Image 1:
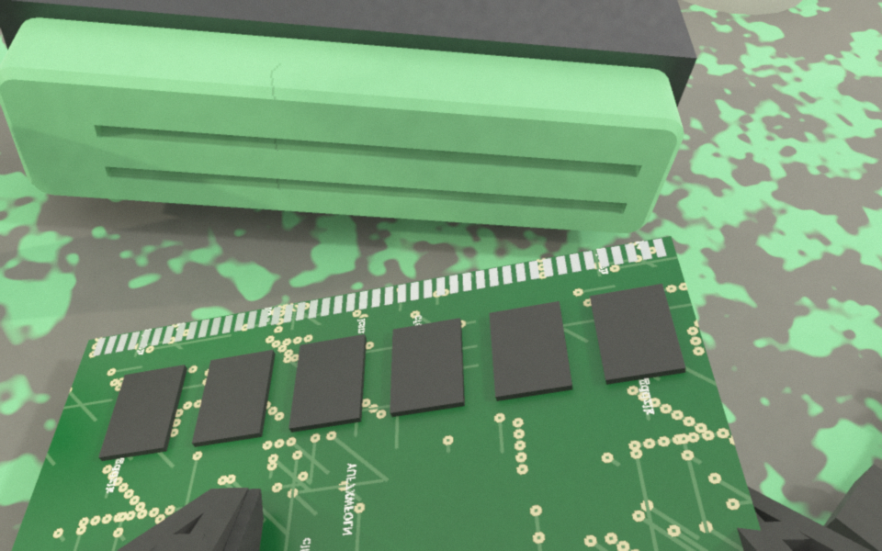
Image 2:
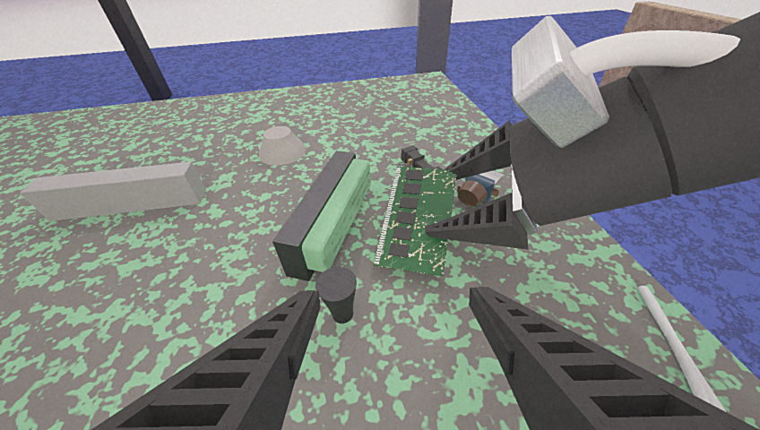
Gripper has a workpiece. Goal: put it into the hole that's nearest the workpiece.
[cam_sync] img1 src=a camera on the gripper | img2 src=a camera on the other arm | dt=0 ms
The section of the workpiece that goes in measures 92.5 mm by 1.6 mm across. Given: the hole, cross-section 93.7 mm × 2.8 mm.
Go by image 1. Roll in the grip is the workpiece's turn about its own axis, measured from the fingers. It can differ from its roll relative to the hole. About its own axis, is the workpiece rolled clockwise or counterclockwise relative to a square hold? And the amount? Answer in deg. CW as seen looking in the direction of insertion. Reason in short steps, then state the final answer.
Across its leading end, its midline runs from (104, 339) to (654, 241)
Square in the fingers, that would run from (78, 297) to (650, 289)
So it's rolled about 13° counterclockwise
Answer: Counterclockwise, 13 degrees
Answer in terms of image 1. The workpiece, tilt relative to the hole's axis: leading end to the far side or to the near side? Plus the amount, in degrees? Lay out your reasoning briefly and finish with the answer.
If it were straight, the workpiece would be seen about 51° from end-on
It's seen about 46° from end-on
Its back end leans 51 - 46 = 5° to the near side, so its leading end points to the far side
Answer: Far side, 5 degrees
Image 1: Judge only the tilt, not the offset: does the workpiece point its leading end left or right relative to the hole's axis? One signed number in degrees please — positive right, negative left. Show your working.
Leading end at (364, 293)
30 mm back along its center line: (352, 461)
If it were straight, that would be at (353, 471)
The difference has a component of 1.1 px left
At about 7.75 px/mm, that's 1.1 / 7.75 = 0.1 mm
Its back end leans asin(0.1 / 30) = 0° that way
Answer: 0
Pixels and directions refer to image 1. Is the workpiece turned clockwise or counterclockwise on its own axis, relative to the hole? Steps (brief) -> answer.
Across its leading end, its midline runs from (104, 339) to (654, 241)
Matched to the hole, that would run from (69, 274) to (643, 311)
So it's rolled about 20° counterclockwise
Answer: Counterclockwise
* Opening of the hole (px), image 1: (374, 151)
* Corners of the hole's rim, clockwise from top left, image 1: (101, 125), (635, 164), (630, 176), (104, 138)
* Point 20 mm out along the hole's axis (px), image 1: (369, 236)
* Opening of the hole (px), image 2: (352, 204)
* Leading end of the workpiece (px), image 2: (386, 212)
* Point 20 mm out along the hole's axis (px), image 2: (375, 207)
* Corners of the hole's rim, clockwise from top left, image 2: (368, 171), (368, 174), (332, 245), (332, 242)
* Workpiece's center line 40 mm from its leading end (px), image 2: (434, 217)
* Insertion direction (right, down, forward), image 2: [-0.96, -0.16, 0.21]
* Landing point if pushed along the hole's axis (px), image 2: (352, 207)
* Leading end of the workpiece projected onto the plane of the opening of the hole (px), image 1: (372, 165)
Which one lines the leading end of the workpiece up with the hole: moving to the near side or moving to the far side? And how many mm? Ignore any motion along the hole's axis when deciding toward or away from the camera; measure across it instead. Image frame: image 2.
Near side, 2.0 mm
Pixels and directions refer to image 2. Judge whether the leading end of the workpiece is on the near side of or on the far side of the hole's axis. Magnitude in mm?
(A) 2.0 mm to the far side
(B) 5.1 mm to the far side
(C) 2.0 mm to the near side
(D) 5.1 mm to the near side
A
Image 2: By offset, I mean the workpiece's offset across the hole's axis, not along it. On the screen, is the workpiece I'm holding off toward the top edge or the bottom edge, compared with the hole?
bottom
